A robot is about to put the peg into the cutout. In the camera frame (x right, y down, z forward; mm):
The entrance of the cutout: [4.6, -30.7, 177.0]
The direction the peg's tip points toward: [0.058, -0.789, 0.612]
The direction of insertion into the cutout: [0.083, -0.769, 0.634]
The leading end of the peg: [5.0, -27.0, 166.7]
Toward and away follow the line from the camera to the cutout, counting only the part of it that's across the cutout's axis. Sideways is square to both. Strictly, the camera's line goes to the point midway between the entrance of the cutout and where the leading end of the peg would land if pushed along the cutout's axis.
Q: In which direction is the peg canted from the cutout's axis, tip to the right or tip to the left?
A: left
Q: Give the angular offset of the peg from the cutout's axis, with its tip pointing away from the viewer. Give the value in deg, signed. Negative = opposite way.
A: -2
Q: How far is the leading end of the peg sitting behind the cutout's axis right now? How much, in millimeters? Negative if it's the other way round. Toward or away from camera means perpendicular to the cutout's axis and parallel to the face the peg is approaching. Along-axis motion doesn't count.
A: -6
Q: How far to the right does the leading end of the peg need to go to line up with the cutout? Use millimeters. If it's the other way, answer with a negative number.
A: -1
